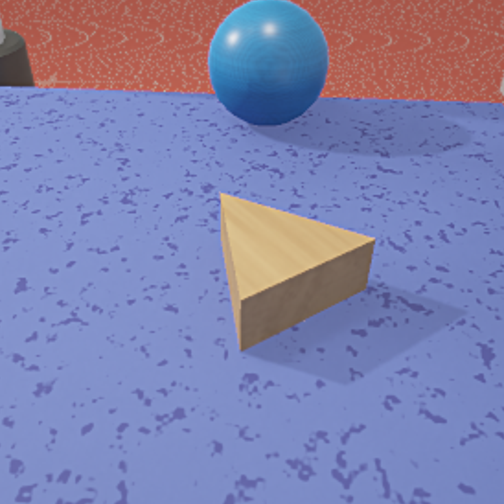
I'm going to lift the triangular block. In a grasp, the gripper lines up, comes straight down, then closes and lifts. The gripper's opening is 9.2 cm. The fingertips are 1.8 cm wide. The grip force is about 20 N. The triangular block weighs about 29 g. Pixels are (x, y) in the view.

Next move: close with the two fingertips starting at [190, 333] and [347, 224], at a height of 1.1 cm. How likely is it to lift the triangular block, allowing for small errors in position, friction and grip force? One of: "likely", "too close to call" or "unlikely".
too close to call
